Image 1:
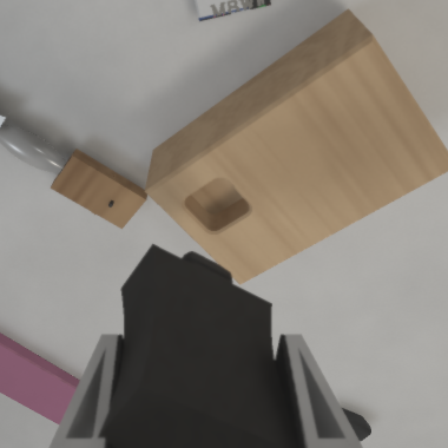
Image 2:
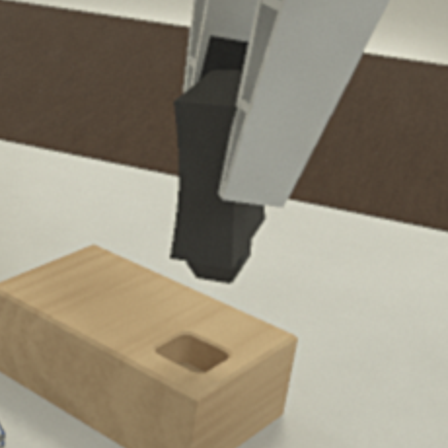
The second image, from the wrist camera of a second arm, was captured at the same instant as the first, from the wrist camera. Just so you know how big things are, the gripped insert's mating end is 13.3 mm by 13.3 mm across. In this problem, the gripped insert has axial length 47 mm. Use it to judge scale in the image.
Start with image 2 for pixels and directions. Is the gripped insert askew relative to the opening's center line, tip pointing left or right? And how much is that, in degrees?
right, 6°

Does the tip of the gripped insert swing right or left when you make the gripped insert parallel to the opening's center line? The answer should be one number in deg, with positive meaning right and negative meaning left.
-6

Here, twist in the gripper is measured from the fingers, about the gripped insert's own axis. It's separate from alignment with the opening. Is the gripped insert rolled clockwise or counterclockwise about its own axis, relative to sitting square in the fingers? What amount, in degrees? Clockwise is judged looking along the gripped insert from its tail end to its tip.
clockwise, 32°

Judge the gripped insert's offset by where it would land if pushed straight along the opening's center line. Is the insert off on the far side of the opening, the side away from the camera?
No

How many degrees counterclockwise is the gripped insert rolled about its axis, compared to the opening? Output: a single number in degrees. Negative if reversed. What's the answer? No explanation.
19

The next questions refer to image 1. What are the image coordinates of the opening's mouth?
(216, 206)

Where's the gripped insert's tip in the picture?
(196, 270)

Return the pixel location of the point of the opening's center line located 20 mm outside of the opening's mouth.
(217, 252)

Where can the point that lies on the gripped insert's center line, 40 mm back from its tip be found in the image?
(201, 412)

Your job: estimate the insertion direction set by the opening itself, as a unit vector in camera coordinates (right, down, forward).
[0.05, -0.51, 0.86]

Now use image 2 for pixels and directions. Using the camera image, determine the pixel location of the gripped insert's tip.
(217, 273)

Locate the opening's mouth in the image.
(192, 351)

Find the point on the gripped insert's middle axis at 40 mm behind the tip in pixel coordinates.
(225, 115)

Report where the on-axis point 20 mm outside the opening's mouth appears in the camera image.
(202, 282)

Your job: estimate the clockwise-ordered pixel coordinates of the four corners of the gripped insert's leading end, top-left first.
(204, 263), (241, 269), (231, 284), (193, 278)

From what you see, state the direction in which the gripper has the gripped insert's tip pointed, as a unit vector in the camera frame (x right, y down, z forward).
[0.03, 0.94, 0.35]

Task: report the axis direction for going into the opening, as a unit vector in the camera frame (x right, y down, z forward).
[-0.05, 0.92, 0.39]

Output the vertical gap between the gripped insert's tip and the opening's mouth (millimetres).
25 mm

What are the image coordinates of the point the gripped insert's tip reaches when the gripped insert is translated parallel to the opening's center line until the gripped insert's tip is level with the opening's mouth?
(204, 362)

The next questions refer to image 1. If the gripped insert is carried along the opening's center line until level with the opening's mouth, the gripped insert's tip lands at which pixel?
(198, 210)

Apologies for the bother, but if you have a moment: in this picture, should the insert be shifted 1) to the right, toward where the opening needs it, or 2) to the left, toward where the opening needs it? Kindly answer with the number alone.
1

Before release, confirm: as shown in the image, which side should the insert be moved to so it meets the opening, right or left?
Right

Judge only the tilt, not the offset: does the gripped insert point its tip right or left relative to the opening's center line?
left
